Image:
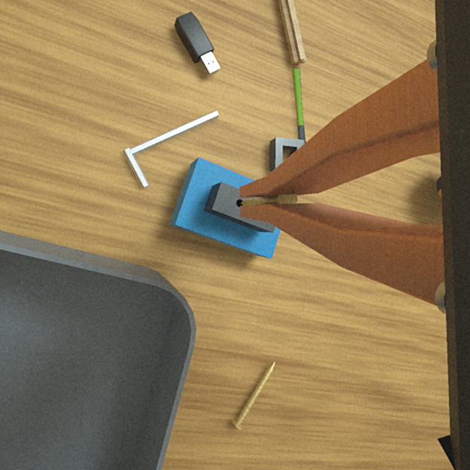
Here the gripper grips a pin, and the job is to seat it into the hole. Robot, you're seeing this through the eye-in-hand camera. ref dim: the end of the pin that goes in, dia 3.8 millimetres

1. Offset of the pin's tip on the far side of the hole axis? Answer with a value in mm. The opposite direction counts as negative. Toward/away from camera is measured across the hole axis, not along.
-3
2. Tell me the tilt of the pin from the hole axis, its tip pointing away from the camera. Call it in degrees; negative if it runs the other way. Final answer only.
-0.5
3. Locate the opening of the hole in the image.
(239, 203)
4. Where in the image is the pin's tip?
(241, 203)
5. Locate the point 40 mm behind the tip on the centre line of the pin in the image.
(280, 199)
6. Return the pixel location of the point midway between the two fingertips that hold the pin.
(263, 201)
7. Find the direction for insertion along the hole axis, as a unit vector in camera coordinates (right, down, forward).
[-0.28, 0.05, 0.96]
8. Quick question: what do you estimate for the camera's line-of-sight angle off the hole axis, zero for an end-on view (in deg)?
21.9 degrees
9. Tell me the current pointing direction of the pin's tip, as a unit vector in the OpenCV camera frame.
[-0.30, 0.02, 0.95]
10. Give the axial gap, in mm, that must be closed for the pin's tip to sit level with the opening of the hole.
11 mm
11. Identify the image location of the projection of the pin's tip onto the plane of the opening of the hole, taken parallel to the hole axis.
(234, 204)
